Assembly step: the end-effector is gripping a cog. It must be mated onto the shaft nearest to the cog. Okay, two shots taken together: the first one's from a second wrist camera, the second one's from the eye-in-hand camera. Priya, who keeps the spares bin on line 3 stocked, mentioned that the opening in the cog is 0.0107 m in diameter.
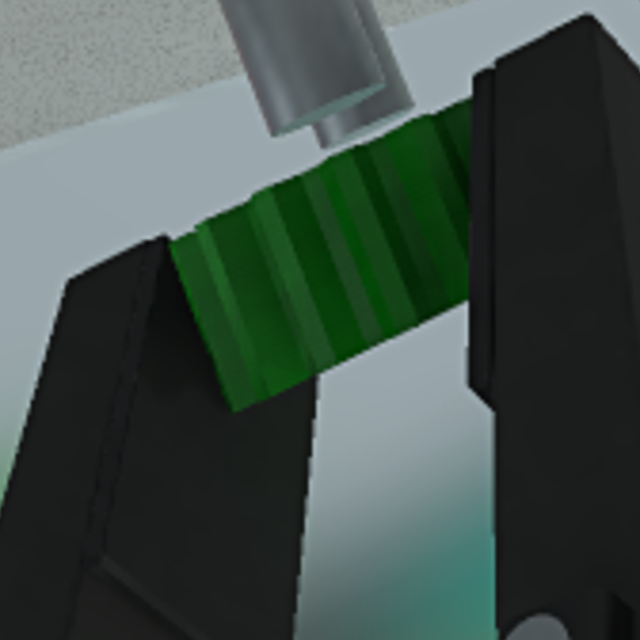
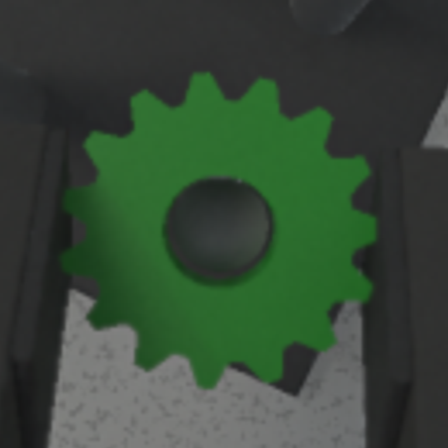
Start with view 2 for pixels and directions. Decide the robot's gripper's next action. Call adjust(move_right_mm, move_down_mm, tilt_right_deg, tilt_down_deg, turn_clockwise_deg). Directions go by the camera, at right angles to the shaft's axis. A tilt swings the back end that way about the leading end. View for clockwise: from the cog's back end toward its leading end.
adjust(0.0, 0.0, 0, 0, 0)
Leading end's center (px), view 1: (350, 162)
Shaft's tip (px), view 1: (329, 110)
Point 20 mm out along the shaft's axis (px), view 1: (430, 362)
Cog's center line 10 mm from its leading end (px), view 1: (400, 288)
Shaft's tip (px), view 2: (220, 225)
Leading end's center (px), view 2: (220, 226)
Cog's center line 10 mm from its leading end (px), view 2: (220, 230)
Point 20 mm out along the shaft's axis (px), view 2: (220, 233)
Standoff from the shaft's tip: 0.43 cm
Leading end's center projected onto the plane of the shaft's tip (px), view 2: (220, 225)
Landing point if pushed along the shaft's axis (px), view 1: (329, 110)
